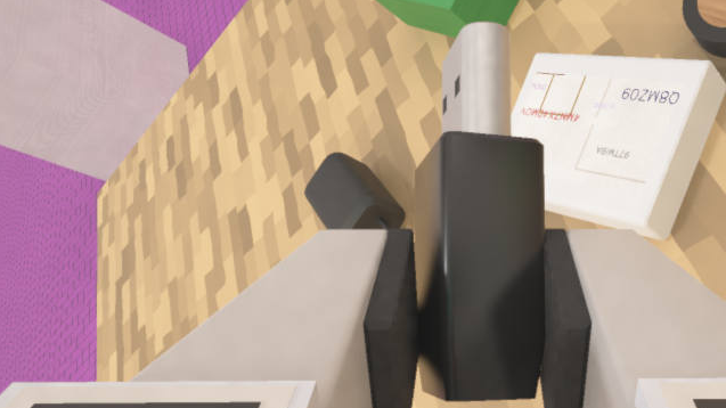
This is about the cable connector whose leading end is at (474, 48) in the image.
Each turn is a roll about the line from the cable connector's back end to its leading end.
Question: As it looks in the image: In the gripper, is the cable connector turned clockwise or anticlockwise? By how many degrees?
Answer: Clockwise, 16.4 deg
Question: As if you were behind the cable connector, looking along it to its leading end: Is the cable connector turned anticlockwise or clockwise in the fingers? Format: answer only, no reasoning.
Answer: Clockwise
